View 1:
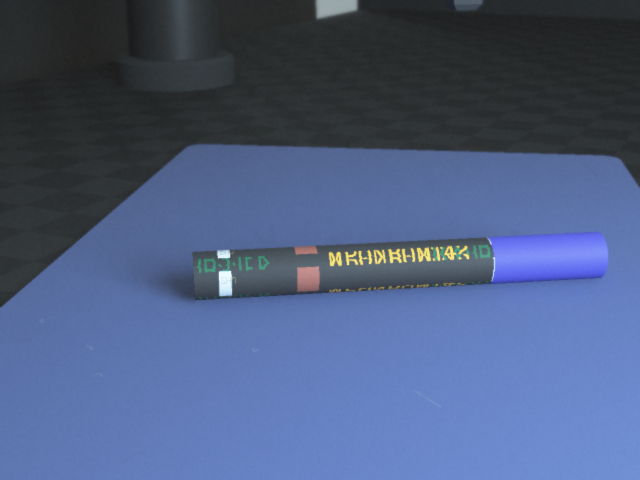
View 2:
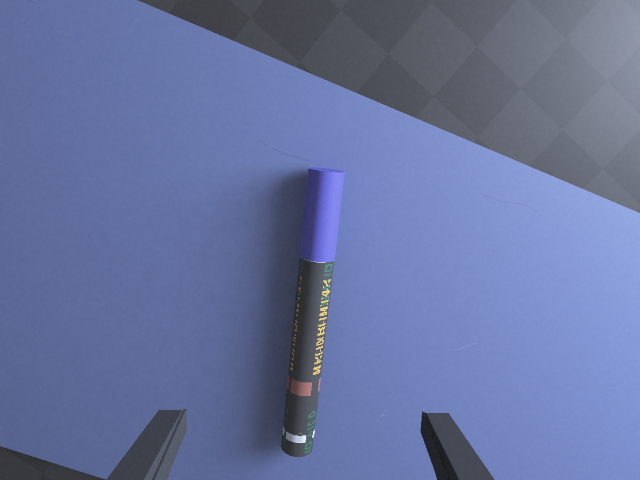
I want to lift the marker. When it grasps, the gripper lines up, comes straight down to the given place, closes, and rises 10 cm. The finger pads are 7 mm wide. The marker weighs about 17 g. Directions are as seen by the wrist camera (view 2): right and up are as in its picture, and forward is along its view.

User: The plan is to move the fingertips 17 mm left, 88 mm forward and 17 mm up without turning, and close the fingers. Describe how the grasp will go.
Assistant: It's held firmly, and lifts cleanly.

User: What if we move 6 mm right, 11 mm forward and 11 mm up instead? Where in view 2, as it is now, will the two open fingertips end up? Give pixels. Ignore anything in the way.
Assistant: (213, 371) and (431, 374)
